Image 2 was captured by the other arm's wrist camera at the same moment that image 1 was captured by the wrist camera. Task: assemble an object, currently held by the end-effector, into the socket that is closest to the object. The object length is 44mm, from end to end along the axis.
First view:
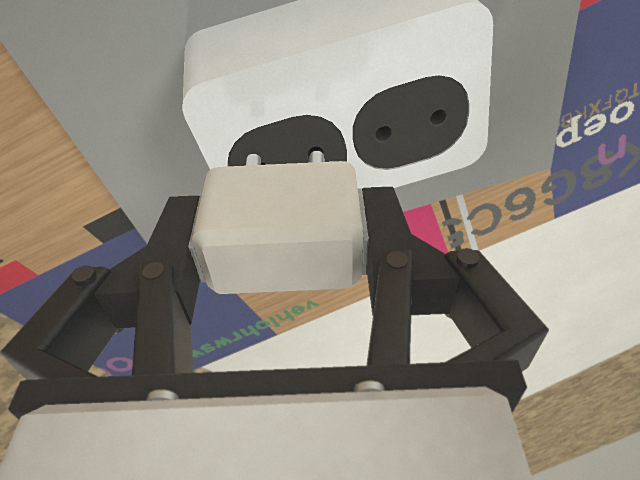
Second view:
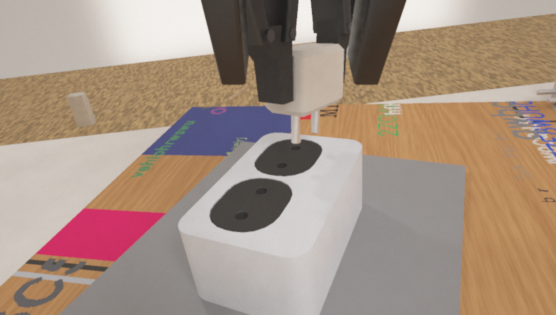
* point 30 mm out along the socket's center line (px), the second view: (283, 102)
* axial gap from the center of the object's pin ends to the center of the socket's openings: 12 mm
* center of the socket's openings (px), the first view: (288, 162)
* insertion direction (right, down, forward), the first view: [-0.18, -0.69, 0.70]
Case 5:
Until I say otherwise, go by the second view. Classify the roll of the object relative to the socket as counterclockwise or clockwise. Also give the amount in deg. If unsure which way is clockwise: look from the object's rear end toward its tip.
10° clockwise
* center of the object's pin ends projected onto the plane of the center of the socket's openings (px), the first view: (280, 135)
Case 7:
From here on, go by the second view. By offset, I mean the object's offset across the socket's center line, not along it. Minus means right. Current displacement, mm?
-10 mm
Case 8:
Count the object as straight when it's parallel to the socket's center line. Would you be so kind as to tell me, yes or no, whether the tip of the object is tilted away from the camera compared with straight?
No
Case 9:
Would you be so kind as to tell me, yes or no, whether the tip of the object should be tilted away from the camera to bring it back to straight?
Yes
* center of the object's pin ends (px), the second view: (306, 137)
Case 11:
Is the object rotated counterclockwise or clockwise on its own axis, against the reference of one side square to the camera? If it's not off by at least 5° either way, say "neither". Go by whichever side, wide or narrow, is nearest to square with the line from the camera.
clockwise
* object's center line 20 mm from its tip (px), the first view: (283, 201)
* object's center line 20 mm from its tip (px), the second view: (305, 98)
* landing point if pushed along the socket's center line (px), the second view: (307, 158)
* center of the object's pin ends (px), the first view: (285, 157)
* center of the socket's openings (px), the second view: (288, 155)
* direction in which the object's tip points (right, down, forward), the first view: [-0.02, -0.72, 0.69]
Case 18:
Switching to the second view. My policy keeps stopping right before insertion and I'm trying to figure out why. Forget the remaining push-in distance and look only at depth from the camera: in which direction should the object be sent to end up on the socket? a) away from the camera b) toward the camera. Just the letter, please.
a
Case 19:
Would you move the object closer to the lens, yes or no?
No
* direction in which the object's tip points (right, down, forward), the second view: [0.03, 0.93, 0.36]
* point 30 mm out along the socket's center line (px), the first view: (302, 221)
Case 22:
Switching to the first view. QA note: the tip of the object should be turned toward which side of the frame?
Left
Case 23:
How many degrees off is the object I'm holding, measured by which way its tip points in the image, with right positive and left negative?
9°
